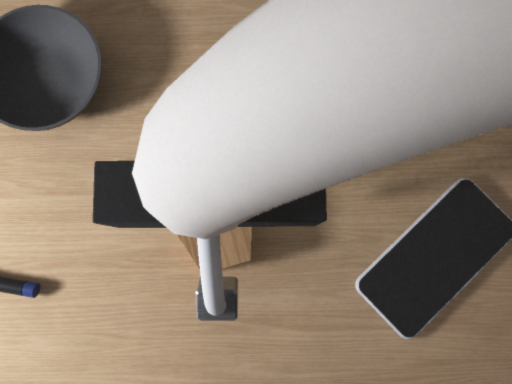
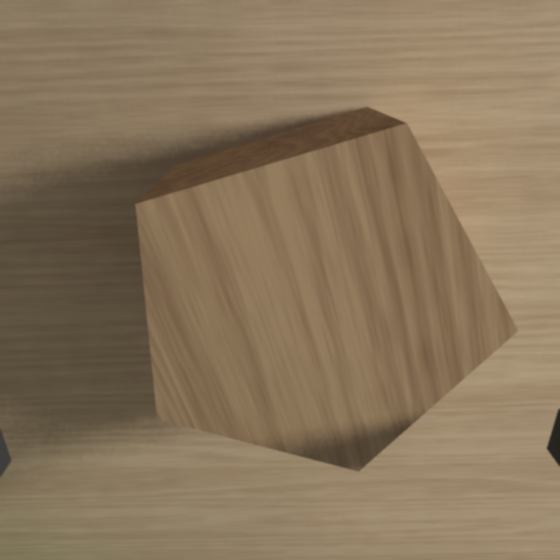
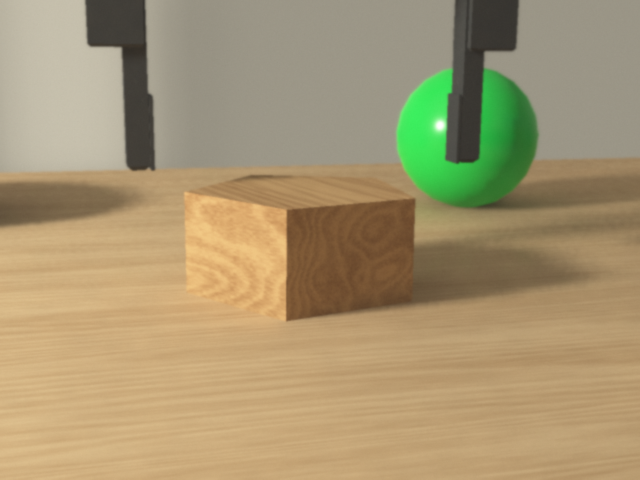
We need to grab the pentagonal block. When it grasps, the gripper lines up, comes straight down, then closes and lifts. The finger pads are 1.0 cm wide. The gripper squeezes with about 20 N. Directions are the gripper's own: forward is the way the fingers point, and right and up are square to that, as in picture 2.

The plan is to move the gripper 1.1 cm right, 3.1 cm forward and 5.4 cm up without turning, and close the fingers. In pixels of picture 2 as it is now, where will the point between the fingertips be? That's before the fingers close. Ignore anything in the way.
[327, 126]

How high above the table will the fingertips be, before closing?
0.8 cm

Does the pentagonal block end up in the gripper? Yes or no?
No
